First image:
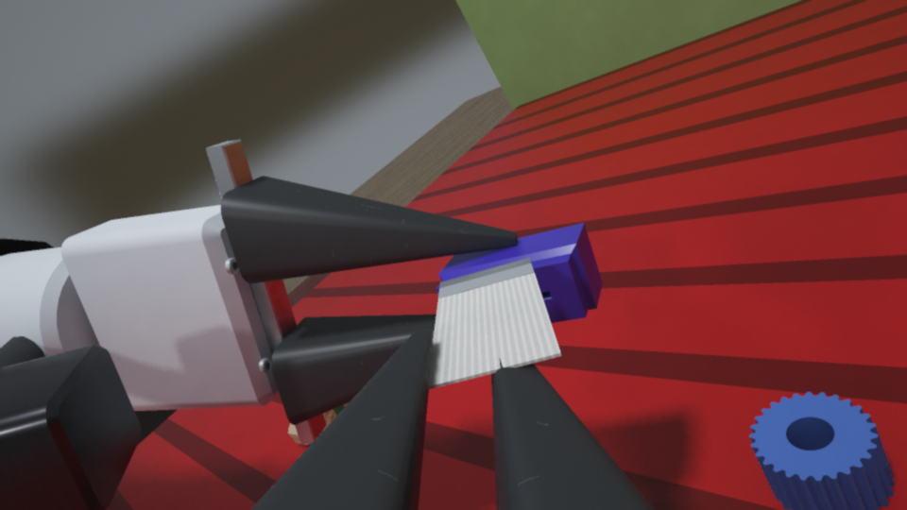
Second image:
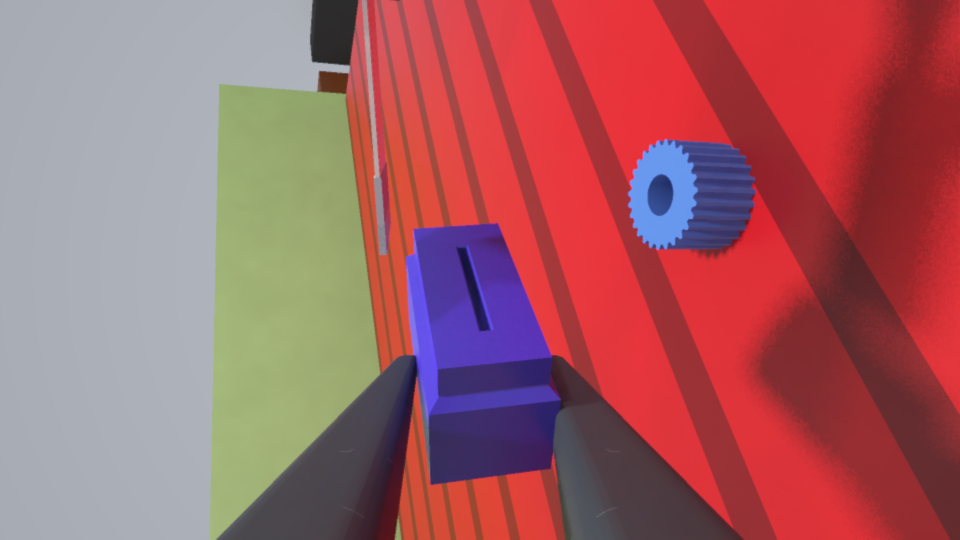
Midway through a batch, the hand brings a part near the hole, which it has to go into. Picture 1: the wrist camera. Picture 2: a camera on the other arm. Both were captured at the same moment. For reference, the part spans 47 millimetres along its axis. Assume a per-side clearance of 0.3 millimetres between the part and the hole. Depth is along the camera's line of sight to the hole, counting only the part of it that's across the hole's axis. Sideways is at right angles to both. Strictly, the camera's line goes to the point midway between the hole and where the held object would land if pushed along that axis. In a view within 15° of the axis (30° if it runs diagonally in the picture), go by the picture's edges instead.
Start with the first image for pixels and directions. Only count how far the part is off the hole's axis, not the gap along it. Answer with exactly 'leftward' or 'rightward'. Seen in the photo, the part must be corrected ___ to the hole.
rightward
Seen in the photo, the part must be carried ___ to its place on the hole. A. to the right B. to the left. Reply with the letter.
A
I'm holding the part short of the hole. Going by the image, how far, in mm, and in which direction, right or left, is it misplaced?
9 mm, left
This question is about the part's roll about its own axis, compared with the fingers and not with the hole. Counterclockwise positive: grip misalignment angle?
+18°
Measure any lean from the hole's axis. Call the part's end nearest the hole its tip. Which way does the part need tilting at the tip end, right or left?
Right
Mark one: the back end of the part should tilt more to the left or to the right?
left
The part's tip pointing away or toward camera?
away
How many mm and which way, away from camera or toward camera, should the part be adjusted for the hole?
10 mm away from the camera.
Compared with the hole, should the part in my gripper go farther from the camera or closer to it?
It should go farther from the camera.
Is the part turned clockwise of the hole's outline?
Yes.
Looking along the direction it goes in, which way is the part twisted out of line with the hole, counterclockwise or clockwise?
It's twisted 3° clockwise out of line.
